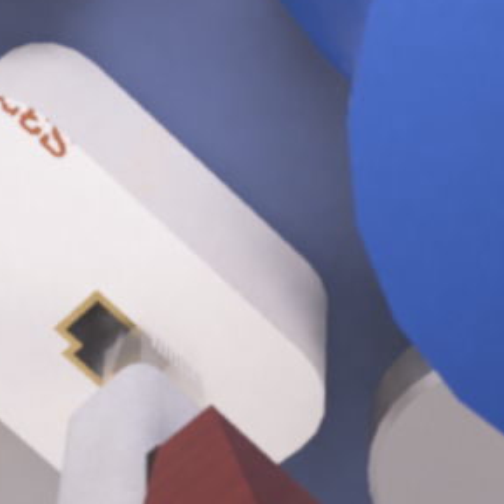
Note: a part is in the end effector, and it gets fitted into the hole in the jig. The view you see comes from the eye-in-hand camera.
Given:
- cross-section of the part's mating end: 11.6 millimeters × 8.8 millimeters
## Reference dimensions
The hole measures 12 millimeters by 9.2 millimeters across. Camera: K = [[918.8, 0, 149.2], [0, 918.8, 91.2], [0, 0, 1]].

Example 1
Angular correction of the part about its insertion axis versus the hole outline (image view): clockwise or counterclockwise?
counterclockwise

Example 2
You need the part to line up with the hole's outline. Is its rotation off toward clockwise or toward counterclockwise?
It's off toward clockwise.

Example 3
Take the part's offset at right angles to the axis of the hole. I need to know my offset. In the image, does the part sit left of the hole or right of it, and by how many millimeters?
Right of it, 6 mm

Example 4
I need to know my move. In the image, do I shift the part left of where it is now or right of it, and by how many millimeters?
Left of it, 6 mm

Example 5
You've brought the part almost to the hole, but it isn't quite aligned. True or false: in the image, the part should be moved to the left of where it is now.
True

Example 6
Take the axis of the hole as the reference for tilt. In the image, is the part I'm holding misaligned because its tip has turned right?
No

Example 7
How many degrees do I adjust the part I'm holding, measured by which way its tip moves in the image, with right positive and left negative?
10°

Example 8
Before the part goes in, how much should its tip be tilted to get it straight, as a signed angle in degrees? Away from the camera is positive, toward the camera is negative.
-7°

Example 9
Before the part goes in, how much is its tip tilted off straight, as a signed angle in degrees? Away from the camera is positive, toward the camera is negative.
+7°
